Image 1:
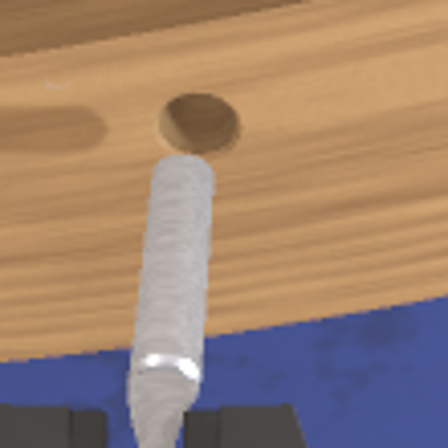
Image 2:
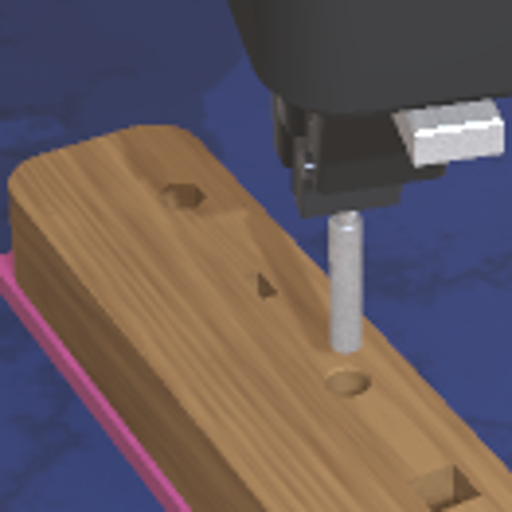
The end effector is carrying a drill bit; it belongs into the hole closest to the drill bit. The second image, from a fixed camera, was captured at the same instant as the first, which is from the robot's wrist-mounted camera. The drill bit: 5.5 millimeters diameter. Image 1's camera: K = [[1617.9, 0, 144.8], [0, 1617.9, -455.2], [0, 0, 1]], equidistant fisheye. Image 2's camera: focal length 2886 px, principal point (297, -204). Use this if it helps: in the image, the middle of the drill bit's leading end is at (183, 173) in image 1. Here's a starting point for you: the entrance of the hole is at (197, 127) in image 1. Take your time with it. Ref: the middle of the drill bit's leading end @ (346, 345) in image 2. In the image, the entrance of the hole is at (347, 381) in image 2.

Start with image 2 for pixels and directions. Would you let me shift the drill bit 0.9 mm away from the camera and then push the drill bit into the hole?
No. That move goes the wrong way. Shift the drill bit 0.9 mm towards the camera. Then guide it straight in.
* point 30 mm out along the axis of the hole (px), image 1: (178, 356)
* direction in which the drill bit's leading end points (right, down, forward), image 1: [0.07, -0.30, 0.95]
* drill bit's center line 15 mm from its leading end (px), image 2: (345, 273)
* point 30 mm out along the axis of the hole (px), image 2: (346, 237)
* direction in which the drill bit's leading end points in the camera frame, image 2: [0.01, 0.89, 0.45]
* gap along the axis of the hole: 6.9 mm
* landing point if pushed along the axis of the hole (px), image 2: (346, 378)
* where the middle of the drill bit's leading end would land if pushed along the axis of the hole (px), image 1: (187, 126)
